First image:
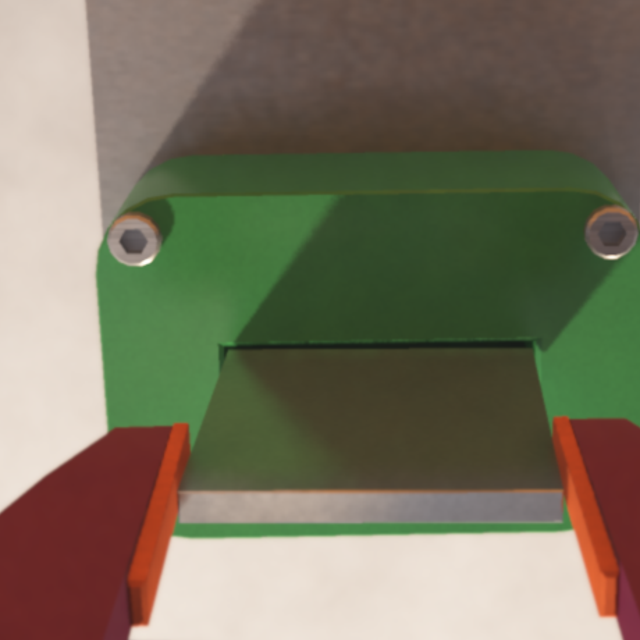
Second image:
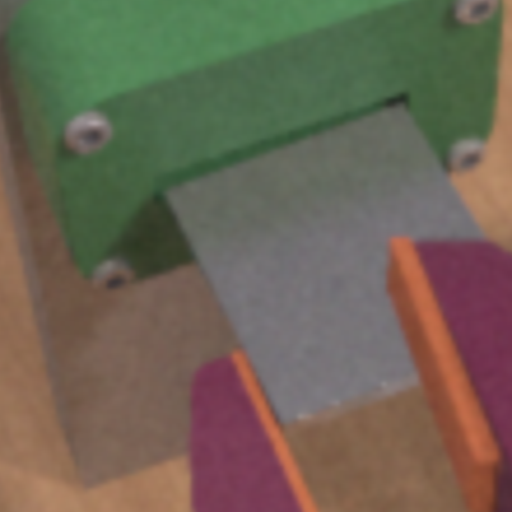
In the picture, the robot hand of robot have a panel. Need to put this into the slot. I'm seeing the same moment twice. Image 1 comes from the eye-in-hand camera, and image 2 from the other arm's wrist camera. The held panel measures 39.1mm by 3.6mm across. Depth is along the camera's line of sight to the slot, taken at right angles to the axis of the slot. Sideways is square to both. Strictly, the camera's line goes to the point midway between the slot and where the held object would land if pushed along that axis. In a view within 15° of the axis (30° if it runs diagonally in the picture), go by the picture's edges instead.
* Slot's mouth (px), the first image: (380, 363)
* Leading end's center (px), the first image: (380, 361)
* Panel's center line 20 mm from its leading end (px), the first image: (376, 420)
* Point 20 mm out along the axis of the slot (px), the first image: (382, 421)
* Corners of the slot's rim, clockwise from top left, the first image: (223, 347), (536, 342), (535, 378), (225, 383)
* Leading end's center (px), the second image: (284, 152)
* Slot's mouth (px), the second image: (282, 146)
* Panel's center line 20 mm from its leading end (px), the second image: (340, 252)
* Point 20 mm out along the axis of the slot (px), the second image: (333, 247)
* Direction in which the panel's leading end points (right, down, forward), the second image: [-0.35, -0.71, 0.61]
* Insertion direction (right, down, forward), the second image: [-0.32, -0.72, 0.62]
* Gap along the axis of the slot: 0.9 mm
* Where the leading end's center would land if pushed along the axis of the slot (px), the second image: (282, 148)
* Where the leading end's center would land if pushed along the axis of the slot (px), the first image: (380, 359)
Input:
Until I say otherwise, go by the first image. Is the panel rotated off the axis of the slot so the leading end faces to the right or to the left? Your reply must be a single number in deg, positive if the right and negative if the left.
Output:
2
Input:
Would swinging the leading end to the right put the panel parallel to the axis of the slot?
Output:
No
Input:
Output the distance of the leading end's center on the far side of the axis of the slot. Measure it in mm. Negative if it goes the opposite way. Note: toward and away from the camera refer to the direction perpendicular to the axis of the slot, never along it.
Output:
-0.5
